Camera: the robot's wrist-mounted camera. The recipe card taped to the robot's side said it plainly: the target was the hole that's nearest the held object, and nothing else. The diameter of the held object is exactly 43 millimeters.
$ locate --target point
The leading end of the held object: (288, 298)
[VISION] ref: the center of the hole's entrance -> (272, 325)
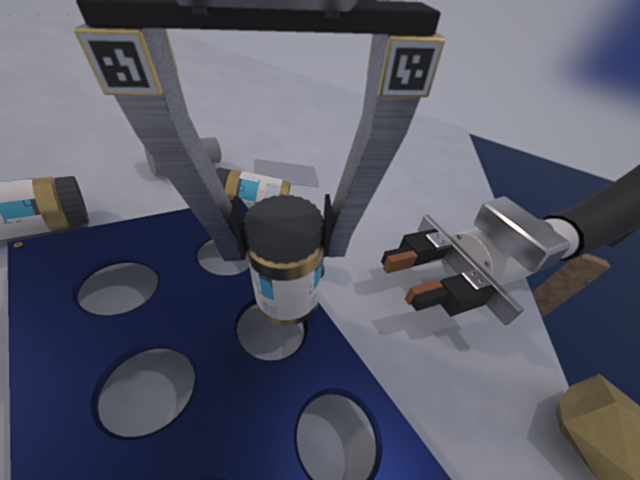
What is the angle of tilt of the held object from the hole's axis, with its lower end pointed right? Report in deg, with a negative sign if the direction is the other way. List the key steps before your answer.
Lower end at (288, 298)
50 mm back along its center line: (285, 252)
If it were straight, that would be at (301, 249)
The difference has a component of 14.5 px left
At about 1.71 px/mm, that's 14.5 / 1.71 = 8.5 mm
Its tail end leans asin(8.5 / 50) = 10° that way, so its lower end points right
Final answer: 10
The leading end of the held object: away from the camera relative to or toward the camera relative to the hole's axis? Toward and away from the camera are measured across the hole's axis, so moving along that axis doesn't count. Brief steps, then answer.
Lower end at (288, 298), hole at (272, 325)
Gap along the axis ≈ 3.8 mm
Pushed straight in, it lands at (287, 302)
Its miss has a component of 26.5 px away from the camera
Scale that way ≈ 1.27 px/mm
Offset = 26.5 / 1.27 = 20.9 mm
Final answer: Away
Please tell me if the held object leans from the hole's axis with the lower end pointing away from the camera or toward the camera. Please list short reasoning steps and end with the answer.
If it were straight, the held object would be seen about 36° from end-on
It's seen about 32° from end-on
Its tail end leans 36 - 32 = 4° toward the camera, so its lower end points away from the camera
Final answer: Away
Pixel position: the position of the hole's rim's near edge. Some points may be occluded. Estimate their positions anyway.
(263, 357)
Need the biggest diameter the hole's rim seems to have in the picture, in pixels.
67 px
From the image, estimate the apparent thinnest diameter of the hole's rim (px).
61 px
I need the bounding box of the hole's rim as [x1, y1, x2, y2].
[237, 297, 304, 358]
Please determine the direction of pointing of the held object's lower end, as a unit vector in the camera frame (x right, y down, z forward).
[-0.05, 0.70, 0.71]
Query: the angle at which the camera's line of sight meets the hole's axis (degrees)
31 degrees
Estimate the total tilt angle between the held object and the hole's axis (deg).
11 degrees
